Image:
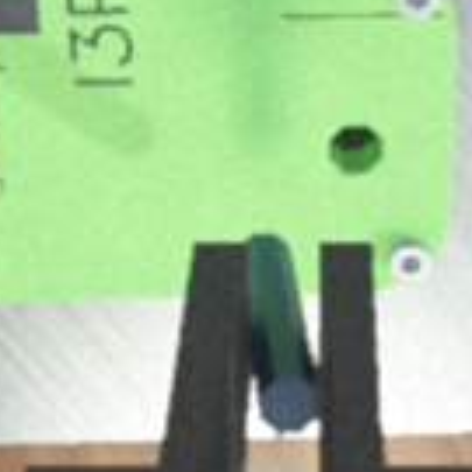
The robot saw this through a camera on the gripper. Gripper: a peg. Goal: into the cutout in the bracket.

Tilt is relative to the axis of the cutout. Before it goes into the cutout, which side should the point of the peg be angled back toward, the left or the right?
It should be angled back toward the right.

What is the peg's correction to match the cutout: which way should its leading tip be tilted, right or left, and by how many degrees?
Right, 4.0 degrees

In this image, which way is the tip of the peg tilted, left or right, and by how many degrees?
Left, 4.0 degrees

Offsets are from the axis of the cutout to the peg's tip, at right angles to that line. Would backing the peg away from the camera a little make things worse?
Yes

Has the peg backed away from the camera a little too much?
Yes

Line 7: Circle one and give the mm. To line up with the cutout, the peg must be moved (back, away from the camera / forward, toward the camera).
Forward, toward the camera, 9.3 mm

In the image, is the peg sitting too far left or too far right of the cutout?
Left

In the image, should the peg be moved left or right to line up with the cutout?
Right

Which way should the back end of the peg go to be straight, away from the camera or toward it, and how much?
Away from the camera, 3.7 degrees.

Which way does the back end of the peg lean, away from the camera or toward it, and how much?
Toward the camera, 3.7 degrees.
